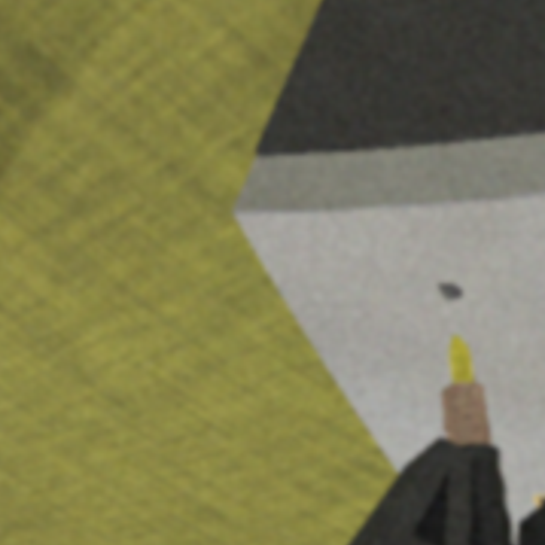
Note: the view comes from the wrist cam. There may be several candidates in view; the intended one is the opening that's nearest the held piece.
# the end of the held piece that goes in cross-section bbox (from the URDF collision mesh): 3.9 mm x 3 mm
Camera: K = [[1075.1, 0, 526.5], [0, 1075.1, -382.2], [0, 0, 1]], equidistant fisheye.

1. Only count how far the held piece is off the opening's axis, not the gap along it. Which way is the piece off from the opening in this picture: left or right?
right

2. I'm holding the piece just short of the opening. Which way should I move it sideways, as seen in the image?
Left.

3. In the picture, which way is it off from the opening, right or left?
right

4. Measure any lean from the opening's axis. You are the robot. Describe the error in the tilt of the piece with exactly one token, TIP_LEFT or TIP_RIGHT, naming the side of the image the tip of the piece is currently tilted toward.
TIP_LEFT

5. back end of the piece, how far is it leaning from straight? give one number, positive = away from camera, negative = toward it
+10°

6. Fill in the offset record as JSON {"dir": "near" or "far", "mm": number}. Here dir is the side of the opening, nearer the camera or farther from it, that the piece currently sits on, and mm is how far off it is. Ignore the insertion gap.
{"dir": "near", "mm": 2}
